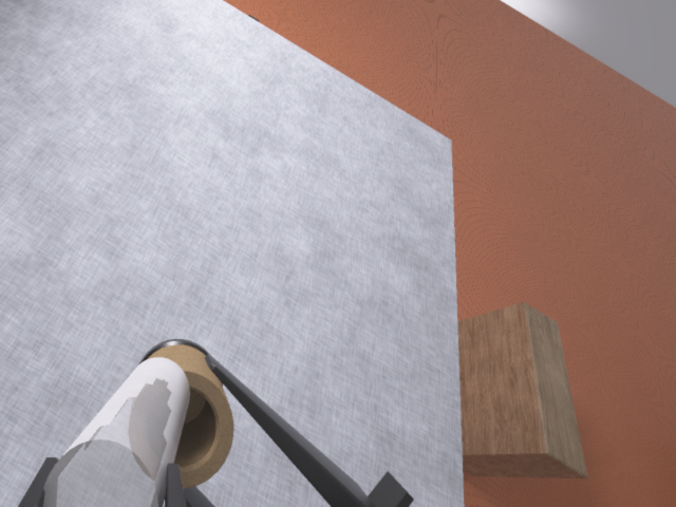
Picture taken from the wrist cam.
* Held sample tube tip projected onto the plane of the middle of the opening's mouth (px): [158, 390]
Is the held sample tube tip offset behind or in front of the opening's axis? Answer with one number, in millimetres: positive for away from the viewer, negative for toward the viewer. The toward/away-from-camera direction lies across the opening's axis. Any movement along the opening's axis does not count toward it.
-16
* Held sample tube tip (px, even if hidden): [158, 391]
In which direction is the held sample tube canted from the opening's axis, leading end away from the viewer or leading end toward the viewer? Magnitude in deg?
Away, 5°
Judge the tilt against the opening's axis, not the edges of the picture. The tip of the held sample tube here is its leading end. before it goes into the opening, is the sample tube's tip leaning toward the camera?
no
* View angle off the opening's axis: 21°
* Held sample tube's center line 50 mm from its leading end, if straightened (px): [157, 444]
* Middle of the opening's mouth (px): [181, 428]
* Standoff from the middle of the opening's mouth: 2 mm
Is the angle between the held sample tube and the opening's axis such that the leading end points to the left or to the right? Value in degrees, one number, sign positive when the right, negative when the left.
7
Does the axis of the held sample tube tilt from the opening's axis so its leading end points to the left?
No
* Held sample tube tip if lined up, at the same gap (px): [181, 430]
